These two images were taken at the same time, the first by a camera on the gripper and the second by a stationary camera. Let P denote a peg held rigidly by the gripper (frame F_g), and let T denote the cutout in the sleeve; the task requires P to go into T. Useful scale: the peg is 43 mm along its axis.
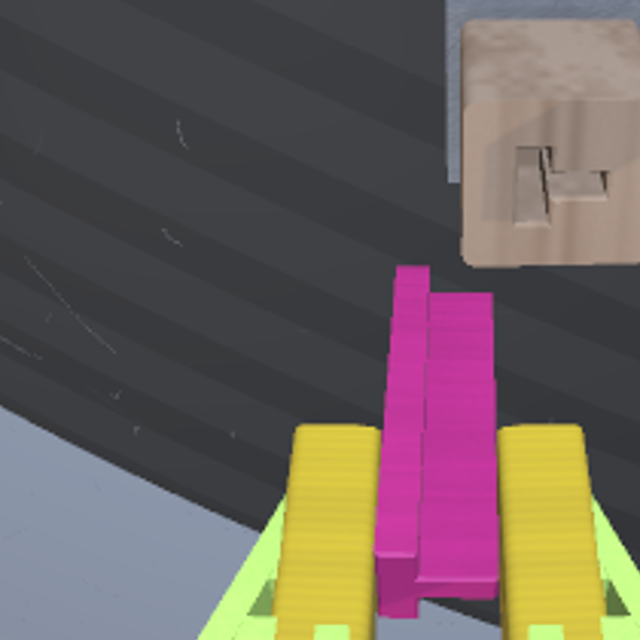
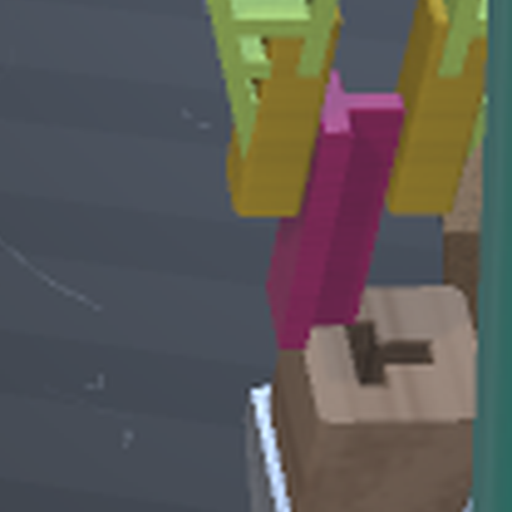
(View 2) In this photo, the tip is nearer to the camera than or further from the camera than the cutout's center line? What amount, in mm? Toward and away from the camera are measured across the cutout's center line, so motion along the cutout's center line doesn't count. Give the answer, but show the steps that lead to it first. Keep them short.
View 2: tip at (312, 318), cutout at (392, 352)
View 1: tip at (444, 301), cutout at (562, 187)
Let g be the gap along the axis, d the offset away from view 2's camera, and s the offset to the right in view 2
s ≈ -12.3 mm
In view 2 it looks 1.8 mm out along the axis: 0.7 g + 0.72 d + 0.01 s = 1.8
In view 1 it looks 11.7 mm out along the axis: 0.57 g - 0.7 d + 0.43 s = 11.7
Solving: g = 15.1 mm, d = -12.0 mm
So: 12.0 mm nearer
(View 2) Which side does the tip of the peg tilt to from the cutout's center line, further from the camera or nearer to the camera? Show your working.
Tip at (312, 318)
30 mm back along its center line: (344, 170)
If it were straight, that would be at (348, 165)
The difference has a component of 5.5 px nearer to the camera
At about 5.11 px/mm, that's 5.5 / 5.11 = 1.1 mm
Its tail end leans asin(1.1 / 30) = 2° that way, so its tip points further from the camera
So: Further
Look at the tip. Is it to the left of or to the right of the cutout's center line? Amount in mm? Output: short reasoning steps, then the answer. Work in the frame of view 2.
Tip at (312, 318), cutout at (392, 352)
Gap along the axis ≈ 15.1 mm
Pushed straight in, it lands at (295, 390)
Its miss has a component of 84.7 px to the left
Scale that way ≈ 6.89 px/mm
Offset = 84.7 / 6.89 = 12.3 mm
So: 12.3 mm left
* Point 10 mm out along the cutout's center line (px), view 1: (569, 231)
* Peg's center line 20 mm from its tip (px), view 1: (441, 418)
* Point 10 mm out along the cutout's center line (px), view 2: (404, 306)
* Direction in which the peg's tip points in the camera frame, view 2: [-0.11, 0.63, 0.77]
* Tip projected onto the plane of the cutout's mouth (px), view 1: (444, 230)
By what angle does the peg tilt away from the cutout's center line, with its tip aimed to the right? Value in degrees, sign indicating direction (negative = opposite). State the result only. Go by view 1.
1
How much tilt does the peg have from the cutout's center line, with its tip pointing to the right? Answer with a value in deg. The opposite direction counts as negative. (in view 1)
1
